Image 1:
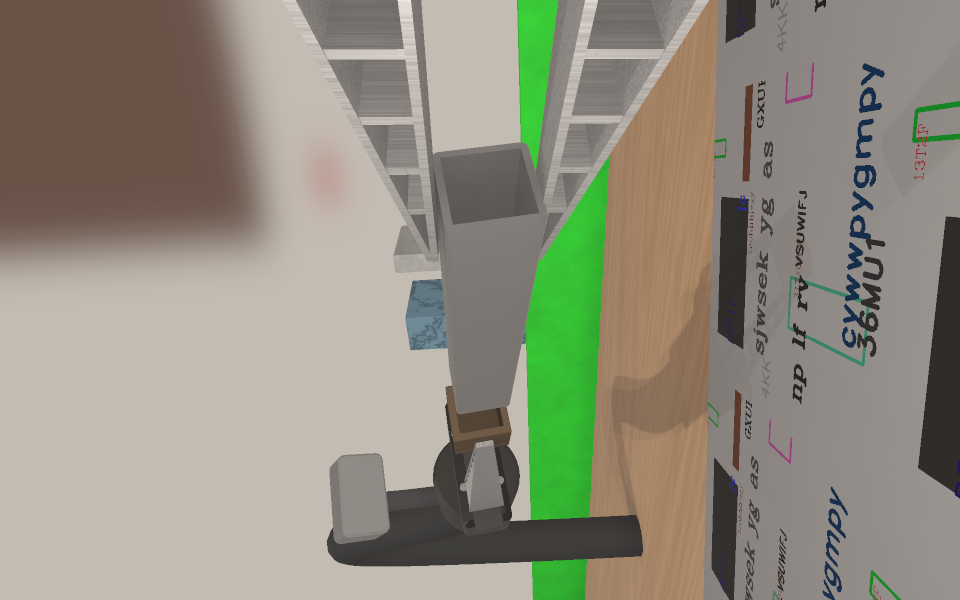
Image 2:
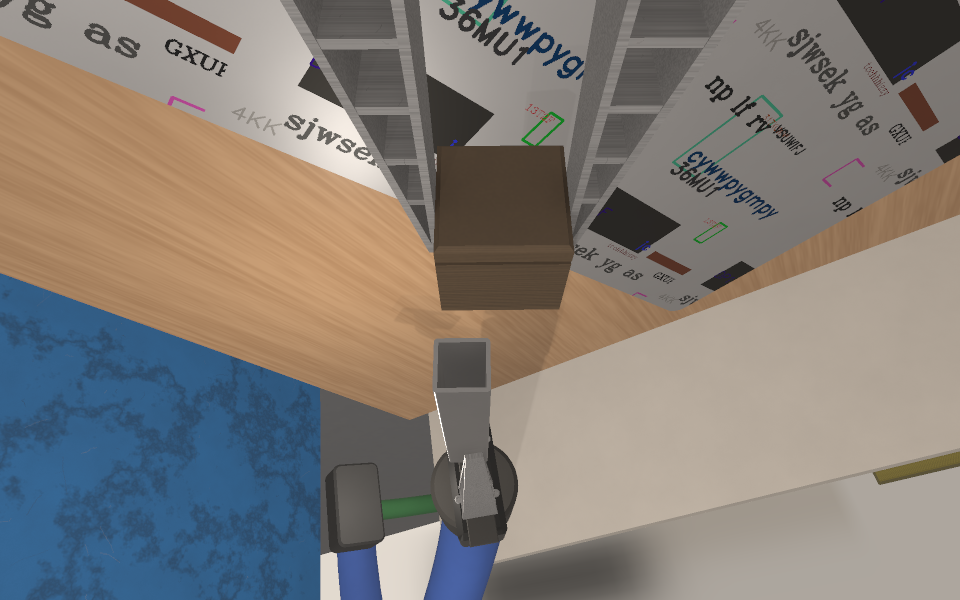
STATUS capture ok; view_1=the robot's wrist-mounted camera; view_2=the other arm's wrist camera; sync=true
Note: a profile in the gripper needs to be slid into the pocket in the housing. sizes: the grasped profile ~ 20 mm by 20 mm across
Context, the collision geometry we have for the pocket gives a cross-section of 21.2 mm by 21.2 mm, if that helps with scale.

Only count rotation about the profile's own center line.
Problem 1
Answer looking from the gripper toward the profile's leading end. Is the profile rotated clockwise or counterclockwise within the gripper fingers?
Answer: counterclockwise
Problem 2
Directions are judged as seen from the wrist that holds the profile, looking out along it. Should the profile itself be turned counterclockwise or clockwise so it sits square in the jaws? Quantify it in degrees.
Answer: clockwise, 9°
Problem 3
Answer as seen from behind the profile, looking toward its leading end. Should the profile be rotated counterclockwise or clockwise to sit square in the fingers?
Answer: clockwise
